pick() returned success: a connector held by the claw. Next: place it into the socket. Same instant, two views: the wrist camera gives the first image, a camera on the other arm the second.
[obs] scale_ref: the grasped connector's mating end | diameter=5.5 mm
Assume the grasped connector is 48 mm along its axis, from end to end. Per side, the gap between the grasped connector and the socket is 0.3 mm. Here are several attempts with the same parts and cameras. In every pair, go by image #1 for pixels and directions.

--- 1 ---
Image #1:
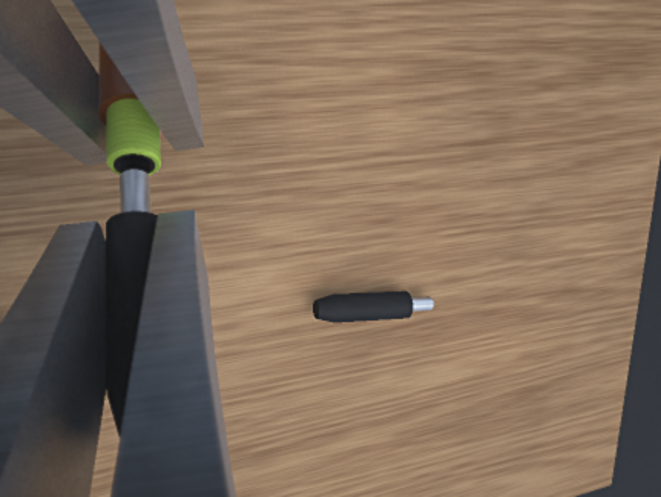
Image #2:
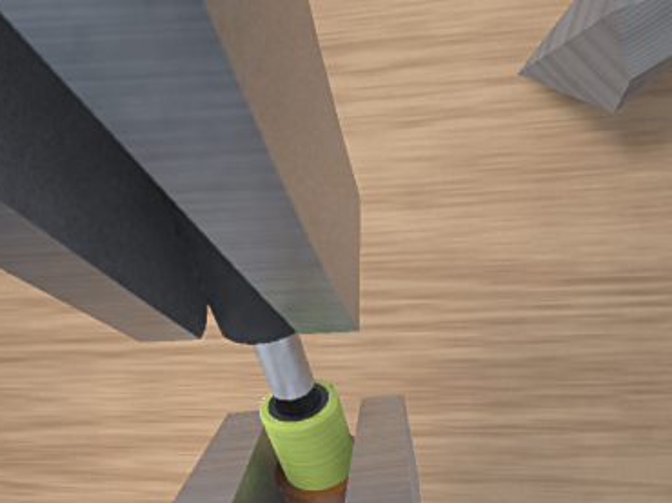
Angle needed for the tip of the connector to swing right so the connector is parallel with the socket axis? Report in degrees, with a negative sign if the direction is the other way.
0
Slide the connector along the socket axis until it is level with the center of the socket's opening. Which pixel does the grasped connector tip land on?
(134, 165)
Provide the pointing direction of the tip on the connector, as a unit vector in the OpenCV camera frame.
[-0.14, -0.91, 0.39]

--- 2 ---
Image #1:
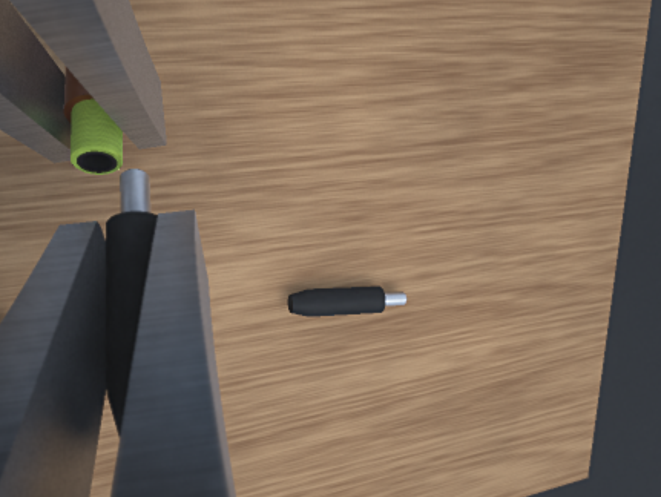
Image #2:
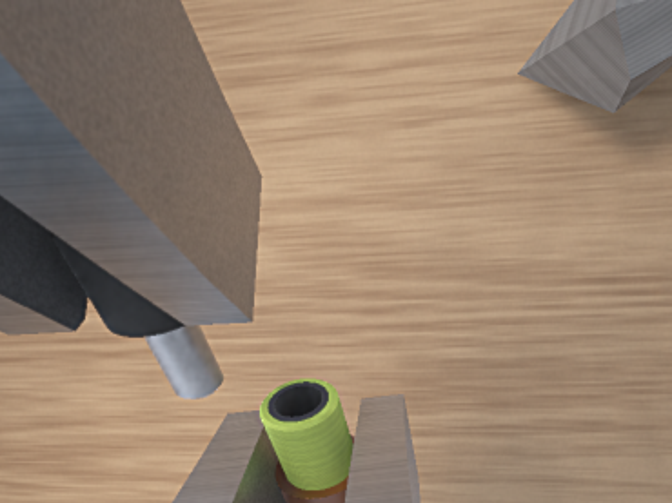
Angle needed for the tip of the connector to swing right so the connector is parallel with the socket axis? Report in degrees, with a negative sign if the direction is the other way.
0
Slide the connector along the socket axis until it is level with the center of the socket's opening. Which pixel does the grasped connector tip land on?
(133, 145)
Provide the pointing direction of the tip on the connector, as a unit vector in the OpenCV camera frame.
[-0.14, -0.91, 0.39]

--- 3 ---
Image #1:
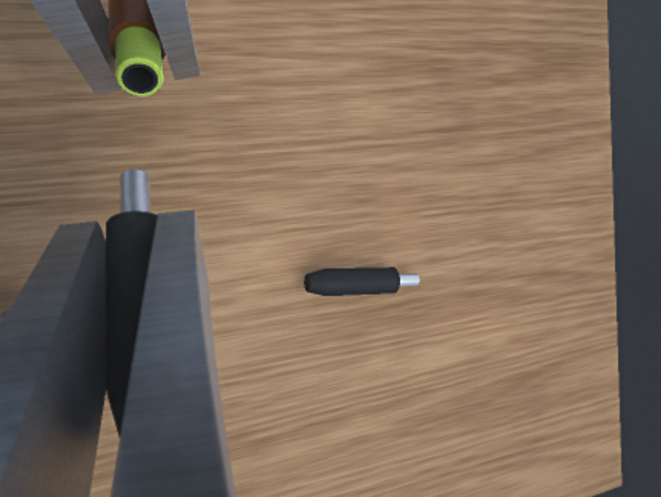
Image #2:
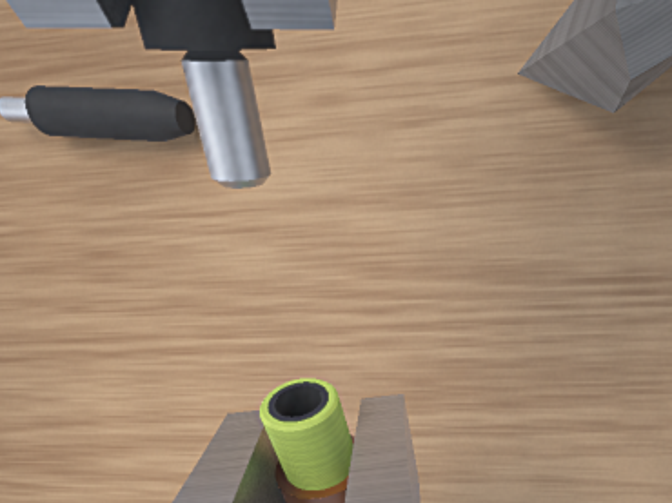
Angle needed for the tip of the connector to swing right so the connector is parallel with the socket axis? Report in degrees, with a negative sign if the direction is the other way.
-1
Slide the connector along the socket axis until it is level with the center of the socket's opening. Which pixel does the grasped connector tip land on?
(130, 82)
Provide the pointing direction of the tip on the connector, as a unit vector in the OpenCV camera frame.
[-0.14, -0.91, 0.39]

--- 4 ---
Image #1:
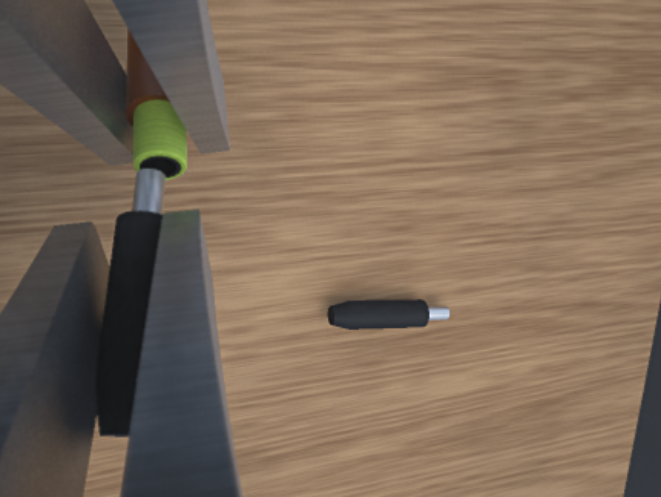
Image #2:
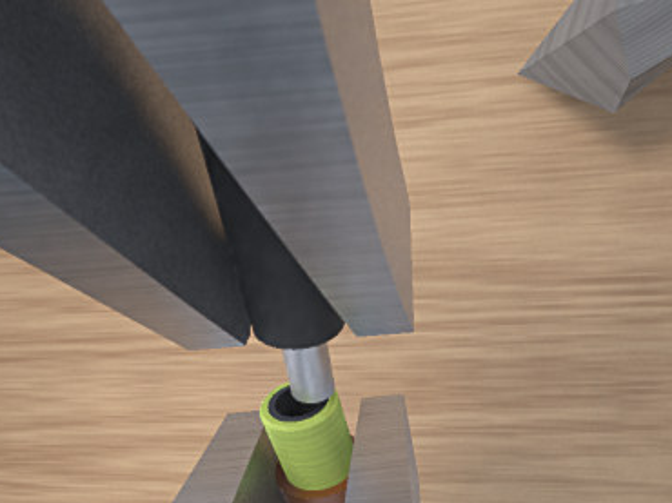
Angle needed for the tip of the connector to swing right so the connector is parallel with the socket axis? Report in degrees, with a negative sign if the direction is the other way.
-5
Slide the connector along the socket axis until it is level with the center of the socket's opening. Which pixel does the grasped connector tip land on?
(151, 171)
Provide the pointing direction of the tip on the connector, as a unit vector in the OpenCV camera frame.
[-0.02, -0.92, 0.39]

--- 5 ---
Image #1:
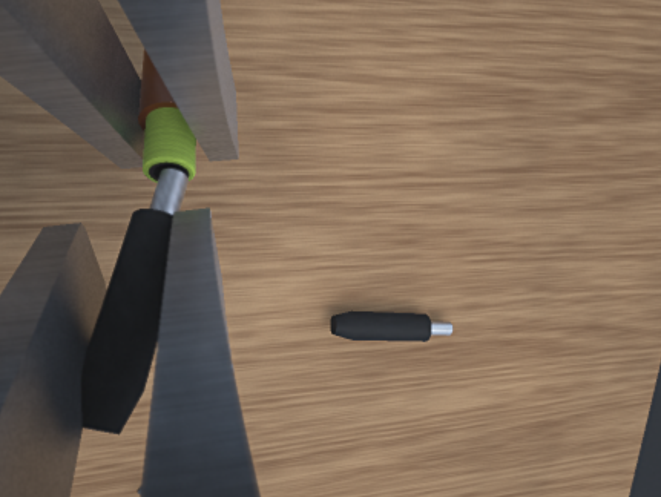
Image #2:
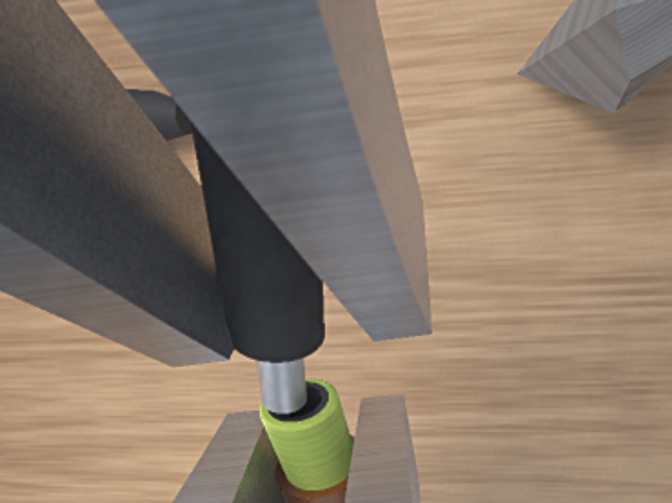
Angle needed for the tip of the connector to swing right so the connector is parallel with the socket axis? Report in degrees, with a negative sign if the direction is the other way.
-12
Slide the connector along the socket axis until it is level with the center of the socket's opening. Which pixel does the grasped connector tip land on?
(175, 170)
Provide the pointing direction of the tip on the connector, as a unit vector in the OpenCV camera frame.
[0.16, -0.90, 0.41]
